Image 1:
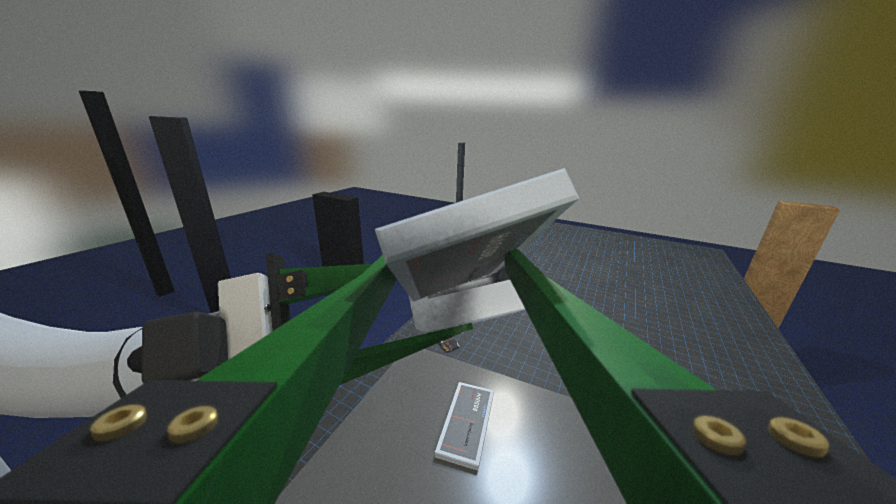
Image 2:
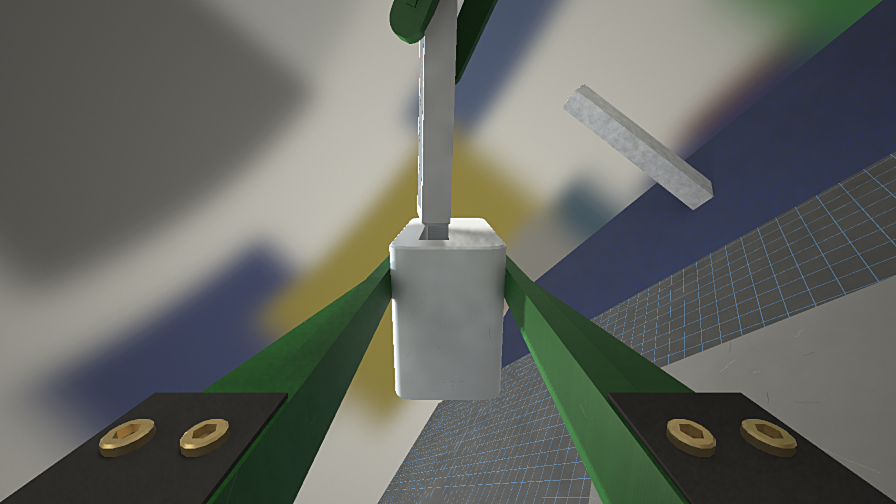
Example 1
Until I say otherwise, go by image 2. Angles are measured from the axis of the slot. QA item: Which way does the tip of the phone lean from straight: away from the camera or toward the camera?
The tip leans 3° toward the camera.
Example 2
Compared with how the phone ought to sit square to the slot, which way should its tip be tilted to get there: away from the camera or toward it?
Away from the camera
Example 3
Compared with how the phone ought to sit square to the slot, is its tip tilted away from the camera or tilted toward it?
Toward it
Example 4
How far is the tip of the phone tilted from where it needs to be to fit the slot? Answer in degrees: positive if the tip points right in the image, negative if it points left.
-2°
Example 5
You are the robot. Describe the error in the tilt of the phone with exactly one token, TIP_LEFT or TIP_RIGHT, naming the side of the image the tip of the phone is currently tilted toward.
TIP_LEFT
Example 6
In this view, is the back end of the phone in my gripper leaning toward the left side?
No
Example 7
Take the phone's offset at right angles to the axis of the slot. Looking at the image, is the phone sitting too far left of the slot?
Yes
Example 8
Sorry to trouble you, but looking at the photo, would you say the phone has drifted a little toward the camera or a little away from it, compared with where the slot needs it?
toward
